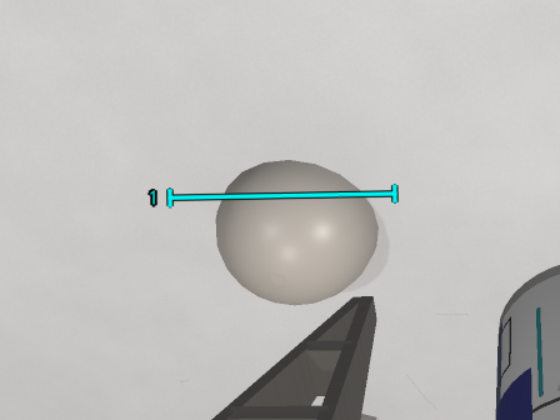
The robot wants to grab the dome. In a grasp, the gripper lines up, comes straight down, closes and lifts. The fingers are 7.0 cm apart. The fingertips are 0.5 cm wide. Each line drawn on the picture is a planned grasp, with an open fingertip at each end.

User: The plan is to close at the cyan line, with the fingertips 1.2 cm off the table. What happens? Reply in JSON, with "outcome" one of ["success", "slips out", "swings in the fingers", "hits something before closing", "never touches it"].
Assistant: {"outcome": "slips out"}
